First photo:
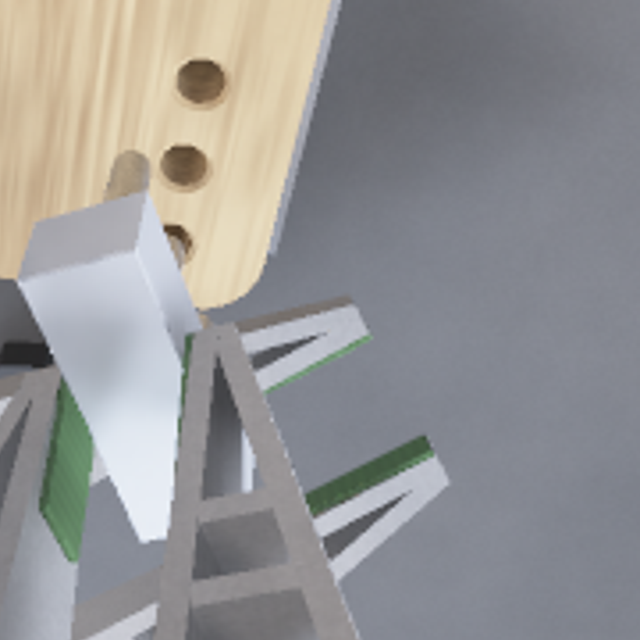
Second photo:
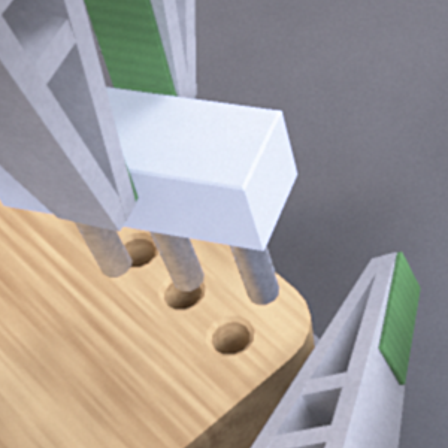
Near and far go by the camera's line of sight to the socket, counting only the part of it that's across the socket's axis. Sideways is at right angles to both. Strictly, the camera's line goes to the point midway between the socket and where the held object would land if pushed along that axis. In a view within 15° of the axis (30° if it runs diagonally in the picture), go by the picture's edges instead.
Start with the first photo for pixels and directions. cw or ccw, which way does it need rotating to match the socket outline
cw

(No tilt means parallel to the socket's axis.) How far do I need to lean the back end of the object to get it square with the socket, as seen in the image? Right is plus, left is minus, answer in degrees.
2°

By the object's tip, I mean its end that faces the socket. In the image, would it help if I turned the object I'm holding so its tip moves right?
No

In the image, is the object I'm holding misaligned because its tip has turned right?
Yes

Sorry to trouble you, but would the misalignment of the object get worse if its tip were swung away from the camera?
Yes

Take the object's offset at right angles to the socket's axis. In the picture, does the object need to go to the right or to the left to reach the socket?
It needs to go to the right.

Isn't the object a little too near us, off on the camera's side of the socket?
No

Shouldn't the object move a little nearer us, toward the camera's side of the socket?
Yes
